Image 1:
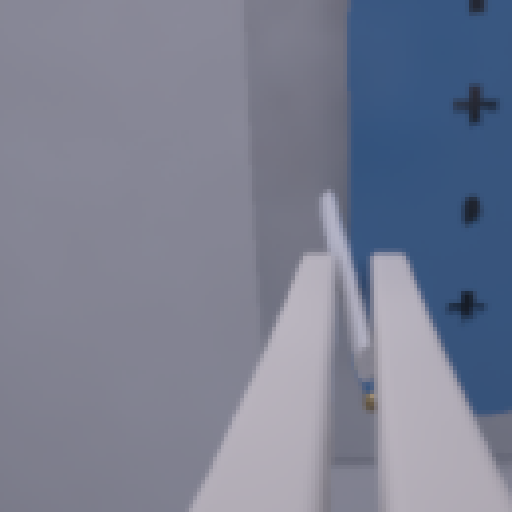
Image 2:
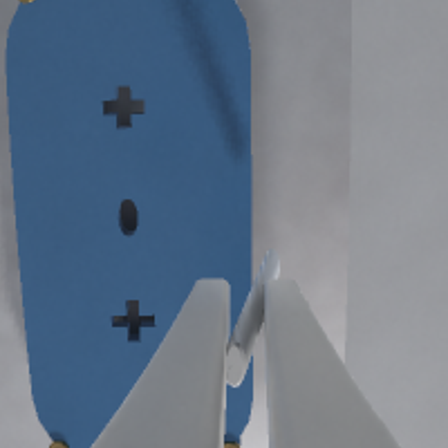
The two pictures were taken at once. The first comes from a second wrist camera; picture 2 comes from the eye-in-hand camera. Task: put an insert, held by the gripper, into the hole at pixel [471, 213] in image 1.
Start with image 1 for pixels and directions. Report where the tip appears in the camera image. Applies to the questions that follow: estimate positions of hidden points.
(328, 206)
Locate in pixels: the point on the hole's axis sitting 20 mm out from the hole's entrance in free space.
(483, 252)
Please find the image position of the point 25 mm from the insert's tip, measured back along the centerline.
(342, 264)
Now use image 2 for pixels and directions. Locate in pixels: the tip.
(271, 265)
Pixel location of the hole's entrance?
(127, 217)
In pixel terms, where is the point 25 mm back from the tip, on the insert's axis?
(258, 302)
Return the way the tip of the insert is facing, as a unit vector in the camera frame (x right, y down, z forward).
[0.13, -0.27, 0.96]
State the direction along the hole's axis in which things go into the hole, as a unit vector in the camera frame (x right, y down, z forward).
[0.00, -0.30, 0.95]
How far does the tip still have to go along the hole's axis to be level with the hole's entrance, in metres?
0.0128 m
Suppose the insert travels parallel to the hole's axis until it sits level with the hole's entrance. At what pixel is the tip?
(270, 248)
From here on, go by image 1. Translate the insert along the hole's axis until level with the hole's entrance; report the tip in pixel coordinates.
(330, 183)
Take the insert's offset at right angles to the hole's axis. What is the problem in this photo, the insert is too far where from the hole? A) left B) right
A
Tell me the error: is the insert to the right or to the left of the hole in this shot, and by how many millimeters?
To the left, 30.1 millimeters
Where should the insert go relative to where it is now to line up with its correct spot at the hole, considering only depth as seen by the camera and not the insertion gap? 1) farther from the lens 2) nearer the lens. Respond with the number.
1
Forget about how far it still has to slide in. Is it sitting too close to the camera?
Yes
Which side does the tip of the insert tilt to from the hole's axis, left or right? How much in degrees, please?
7° left
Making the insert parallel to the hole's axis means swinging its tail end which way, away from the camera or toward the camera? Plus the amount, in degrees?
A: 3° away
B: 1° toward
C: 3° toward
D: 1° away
C
